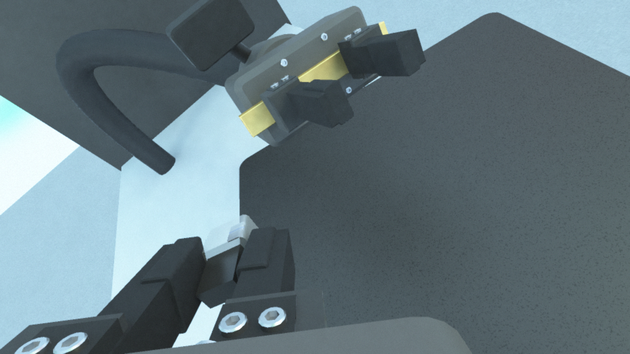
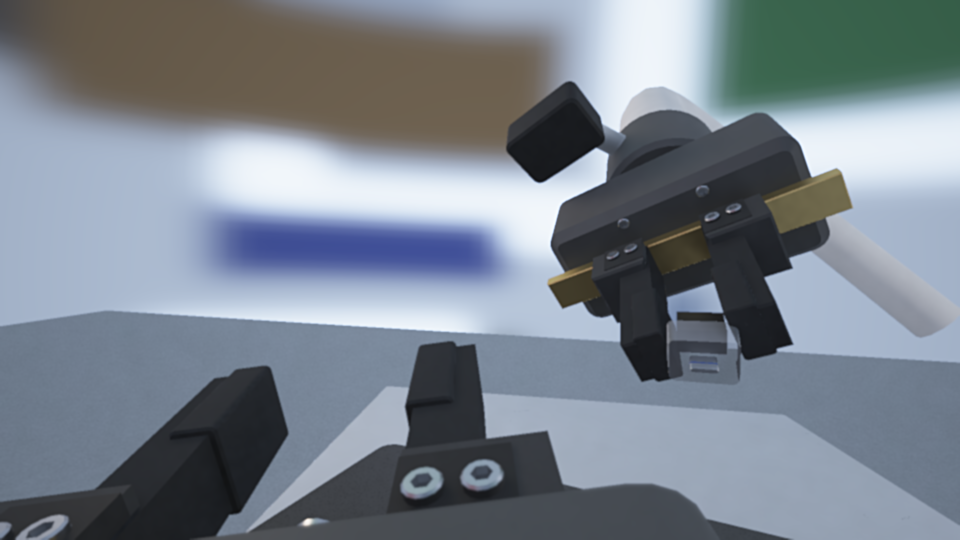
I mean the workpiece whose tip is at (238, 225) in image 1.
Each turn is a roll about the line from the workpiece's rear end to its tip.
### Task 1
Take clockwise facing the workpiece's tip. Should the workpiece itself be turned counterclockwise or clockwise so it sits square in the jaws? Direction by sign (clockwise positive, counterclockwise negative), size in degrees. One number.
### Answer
-21
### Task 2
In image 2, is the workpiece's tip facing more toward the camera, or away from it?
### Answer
Toward
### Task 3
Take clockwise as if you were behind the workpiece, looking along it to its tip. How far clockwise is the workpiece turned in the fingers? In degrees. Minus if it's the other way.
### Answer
-21
